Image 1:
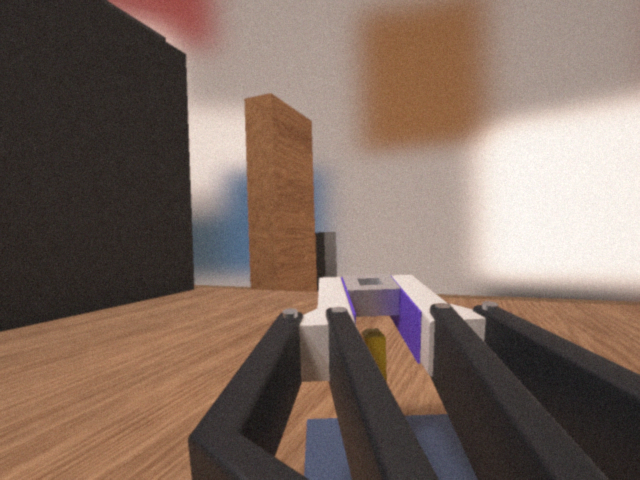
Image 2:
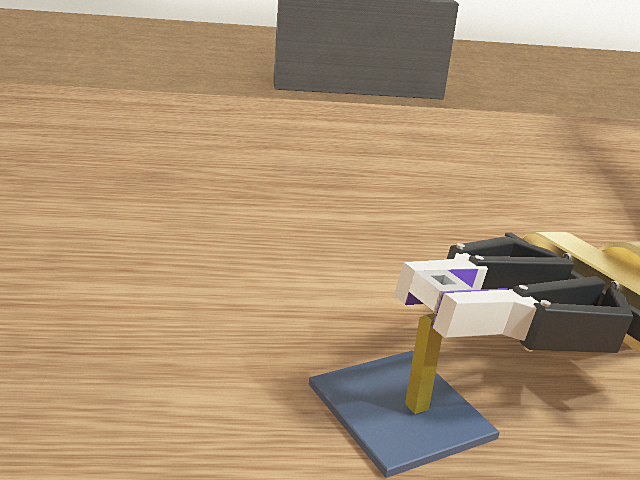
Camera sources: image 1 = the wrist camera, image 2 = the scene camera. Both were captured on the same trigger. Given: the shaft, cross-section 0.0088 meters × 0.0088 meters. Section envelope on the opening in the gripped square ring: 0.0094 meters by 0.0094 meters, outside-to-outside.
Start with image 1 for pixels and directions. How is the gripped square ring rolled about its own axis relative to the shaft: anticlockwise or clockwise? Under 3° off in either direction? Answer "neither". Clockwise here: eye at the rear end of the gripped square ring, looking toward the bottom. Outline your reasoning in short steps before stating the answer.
Across its bottom, its midline runs from [345, 307] to [394, 305]
Matched to the shaft, that would run from [345, 307] to [394, 306]
So it's rolled about 1° anticlockwise
Answer: neither
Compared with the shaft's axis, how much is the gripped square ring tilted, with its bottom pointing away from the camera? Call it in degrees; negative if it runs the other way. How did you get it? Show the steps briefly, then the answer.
If it were straight, the gripped square ring would be seen about 78° from end-on
It's seen about 69° from end-on
Its rear end leans 78 - 69 = 9° nearer to the camera, so its bottom points further from the camera
Answer: 9
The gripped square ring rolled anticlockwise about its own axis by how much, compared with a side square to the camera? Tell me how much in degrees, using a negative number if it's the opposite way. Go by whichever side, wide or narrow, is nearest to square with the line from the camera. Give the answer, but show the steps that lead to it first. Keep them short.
Across its bottom, its midline runs from [345, 307] to [394, 305]
Square to the camera, that would run from [345, 306] to [394, 307]
So it's rolled about 10° anticlockwise
Answer: 10
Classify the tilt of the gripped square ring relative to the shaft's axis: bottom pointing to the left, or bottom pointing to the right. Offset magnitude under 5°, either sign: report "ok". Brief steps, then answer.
Bottom at [369, 306]
10 mm back along its center line: [369, 284]
If it were straight, that would be at [369, 283]
The difference has a component of 0.7 px to the right
At about 2.42 px/mm, that's 0.7 / 2.42 = 0.3 mm
Its rear end leans asin(0.3 / 10) = 2° that way, so its bottom points to the left
Answer: ok
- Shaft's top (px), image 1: [373, 329]
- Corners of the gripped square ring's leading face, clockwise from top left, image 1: [342, 299], [388, 297], [400, 315], [348, 317]
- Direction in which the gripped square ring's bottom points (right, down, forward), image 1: [0.02, 0.98, 0.18]
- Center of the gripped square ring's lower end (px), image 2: [437, 300]
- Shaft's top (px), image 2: [432, 316]
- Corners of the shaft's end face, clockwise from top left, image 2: [425, 315], [433, 313], [439, 318], [431, 320]
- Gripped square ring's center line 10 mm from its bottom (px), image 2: [443, 282]
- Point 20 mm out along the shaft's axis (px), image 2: [439, 280]
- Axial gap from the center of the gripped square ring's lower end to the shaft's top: 9.8 mm
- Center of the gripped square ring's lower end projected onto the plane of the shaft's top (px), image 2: [434, 317]
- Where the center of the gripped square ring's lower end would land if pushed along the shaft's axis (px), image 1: [370, 329]
